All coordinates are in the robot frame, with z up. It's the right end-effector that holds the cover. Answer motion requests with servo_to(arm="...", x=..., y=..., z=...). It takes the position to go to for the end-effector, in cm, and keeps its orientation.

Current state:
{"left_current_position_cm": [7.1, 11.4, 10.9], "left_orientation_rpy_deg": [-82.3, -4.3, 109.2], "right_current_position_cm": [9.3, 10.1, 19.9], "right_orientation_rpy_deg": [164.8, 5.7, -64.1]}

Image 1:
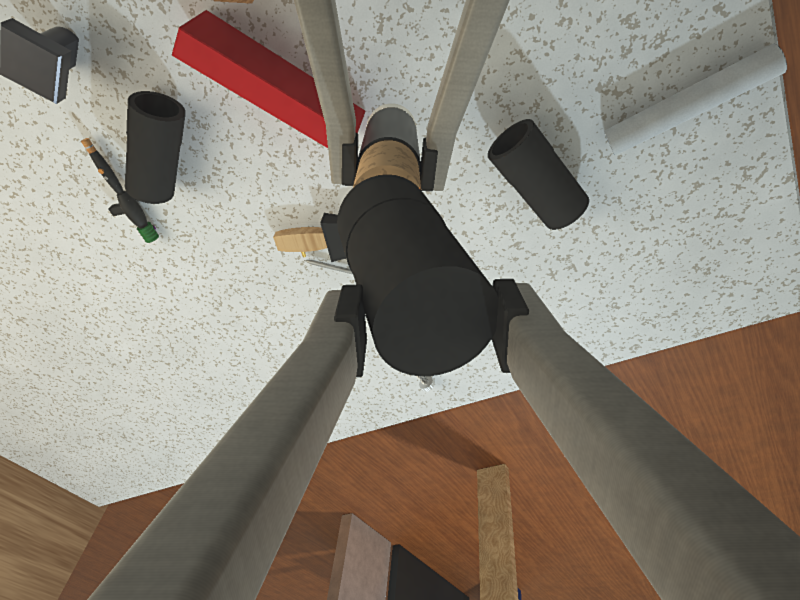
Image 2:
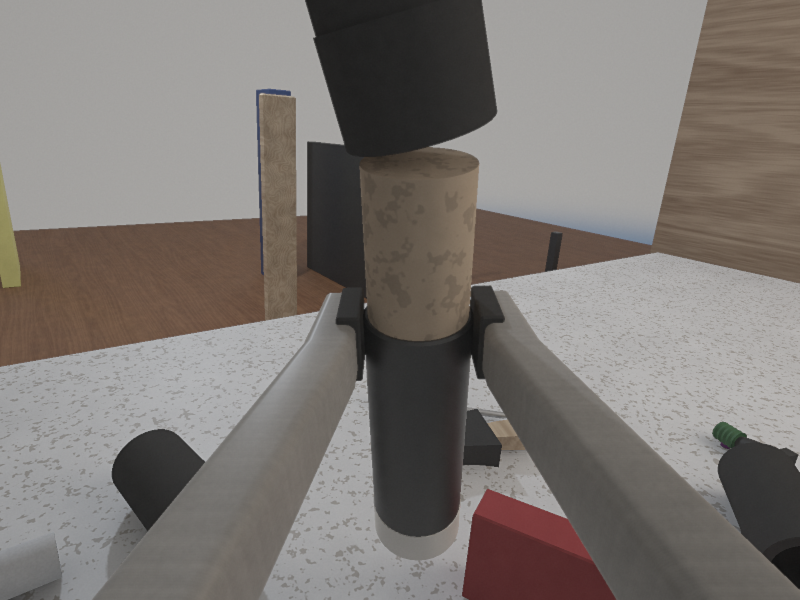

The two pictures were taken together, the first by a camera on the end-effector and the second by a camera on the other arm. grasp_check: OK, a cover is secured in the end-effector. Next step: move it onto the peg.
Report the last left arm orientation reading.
[-82.3, -4.3, 109.2]
